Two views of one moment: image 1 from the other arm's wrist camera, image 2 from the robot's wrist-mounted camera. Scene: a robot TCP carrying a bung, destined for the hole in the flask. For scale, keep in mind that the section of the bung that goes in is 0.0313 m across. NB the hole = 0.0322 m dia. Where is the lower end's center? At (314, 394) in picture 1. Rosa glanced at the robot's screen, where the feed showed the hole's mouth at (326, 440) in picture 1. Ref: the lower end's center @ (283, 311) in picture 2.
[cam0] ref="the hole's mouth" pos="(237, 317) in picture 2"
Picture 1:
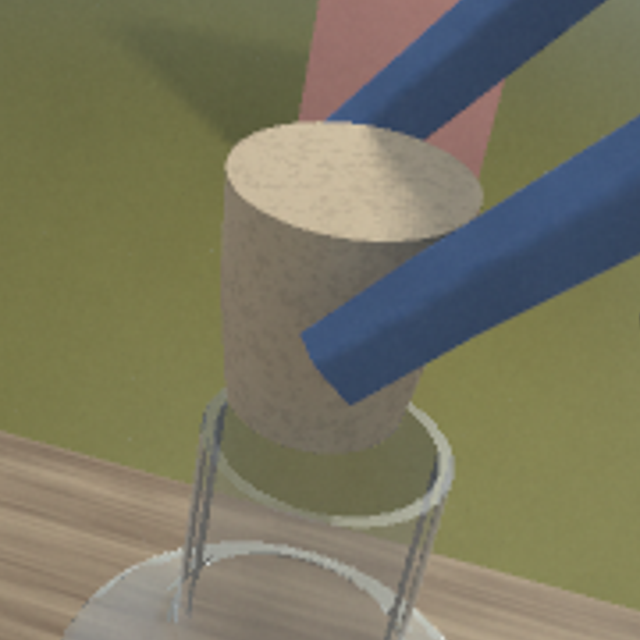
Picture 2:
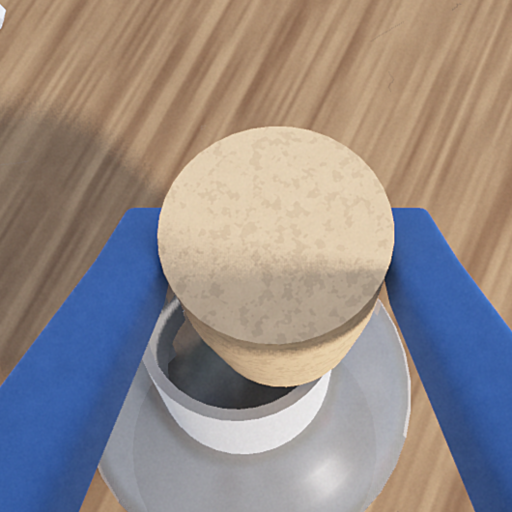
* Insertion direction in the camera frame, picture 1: [-0.09, 0.84, 0.53]
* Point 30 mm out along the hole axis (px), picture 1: (367, 258)
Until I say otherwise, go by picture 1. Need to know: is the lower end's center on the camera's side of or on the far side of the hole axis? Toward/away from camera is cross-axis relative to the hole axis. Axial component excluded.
Far side
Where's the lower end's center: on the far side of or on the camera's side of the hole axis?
Far side
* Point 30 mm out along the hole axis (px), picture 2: (230, 260)
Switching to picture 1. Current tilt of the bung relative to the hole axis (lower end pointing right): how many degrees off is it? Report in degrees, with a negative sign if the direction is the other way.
1
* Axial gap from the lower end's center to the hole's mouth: 2 mm
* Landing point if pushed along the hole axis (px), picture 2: (283, 315)
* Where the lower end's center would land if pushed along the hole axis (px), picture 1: (311, 407)
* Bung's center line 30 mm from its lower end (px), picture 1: (345, 217)
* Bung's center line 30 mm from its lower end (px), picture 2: (277, 246)
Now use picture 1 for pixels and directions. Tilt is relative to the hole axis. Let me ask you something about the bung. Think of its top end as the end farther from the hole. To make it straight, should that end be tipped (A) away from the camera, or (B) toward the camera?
A
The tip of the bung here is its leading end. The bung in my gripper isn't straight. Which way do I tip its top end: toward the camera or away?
Away from the camera.
